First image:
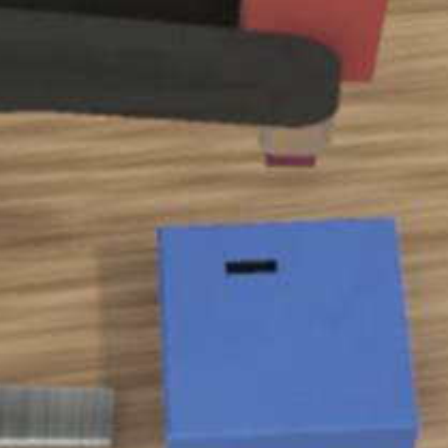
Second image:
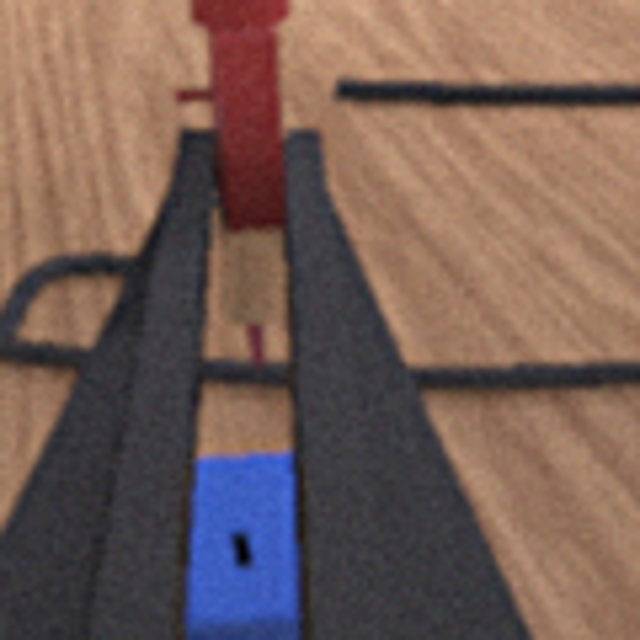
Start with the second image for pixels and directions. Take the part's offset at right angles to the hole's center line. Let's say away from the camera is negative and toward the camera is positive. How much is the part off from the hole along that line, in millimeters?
-4.4 mm

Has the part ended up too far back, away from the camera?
Yes

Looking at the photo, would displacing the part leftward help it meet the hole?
Yes

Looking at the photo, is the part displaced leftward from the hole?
No

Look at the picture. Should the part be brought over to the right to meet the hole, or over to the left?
left

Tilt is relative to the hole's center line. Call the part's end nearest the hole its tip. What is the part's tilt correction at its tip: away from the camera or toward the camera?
The tip needs 3° away from the camera.

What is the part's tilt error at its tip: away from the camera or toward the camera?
The tip is off by 3° toward the camera.

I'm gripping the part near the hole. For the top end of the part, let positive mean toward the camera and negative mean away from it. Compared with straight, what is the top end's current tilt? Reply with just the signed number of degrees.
-3

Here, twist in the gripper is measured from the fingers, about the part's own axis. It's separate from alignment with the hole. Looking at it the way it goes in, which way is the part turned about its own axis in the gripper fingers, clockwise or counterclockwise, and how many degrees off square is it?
8° counterclockwise

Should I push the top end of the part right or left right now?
Right

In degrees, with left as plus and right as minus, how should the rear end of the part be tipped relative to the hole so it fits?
-3°

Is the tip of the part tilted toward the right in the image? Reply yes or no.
yes
